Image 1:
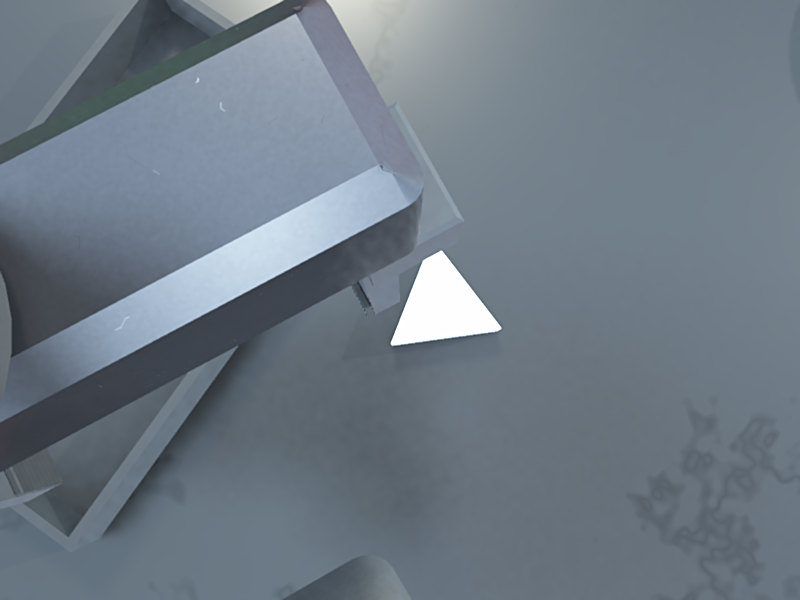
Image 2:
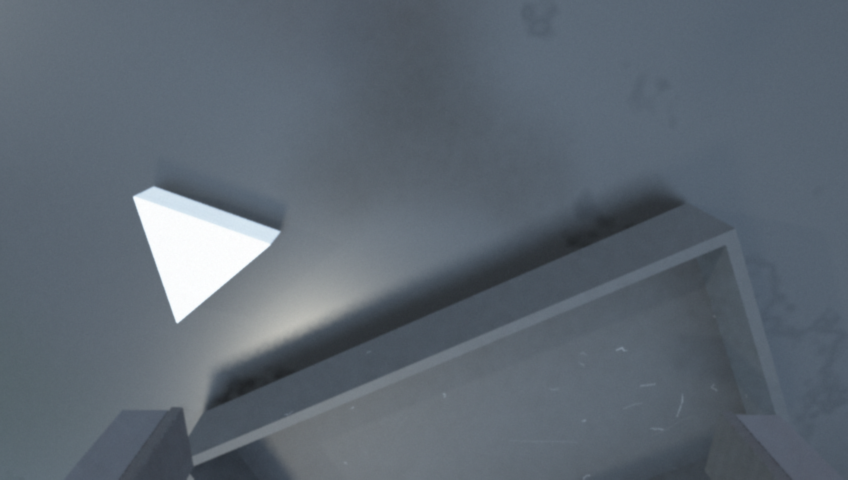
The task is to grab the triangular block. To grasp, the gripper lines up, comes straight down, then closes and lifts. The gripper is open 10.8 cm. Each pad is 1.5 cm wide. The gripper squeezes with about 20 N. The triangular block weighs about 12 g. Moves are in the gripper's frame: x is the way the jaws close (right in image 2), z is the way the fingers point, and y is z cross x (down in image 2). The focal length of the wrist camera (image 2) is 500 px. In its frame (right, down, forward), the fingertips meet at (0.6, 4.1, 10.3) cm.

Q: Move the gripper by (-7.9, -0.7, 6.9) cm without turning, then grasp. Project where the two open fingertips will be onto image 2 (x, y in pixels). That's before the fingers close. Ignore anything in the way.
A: (32, 267) and (363, 271)

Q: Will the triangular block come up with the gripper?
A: No.

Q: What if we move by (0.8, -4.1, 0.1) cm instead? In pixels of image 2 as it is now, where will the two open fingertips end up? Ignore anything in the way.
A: (205, 248) and (802, 255)

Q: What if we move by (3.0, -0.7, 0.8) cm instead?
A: (341, 384) and (834, 388)

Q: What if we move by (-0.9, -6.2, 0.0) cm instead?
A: (79, 128) and (738, 137)
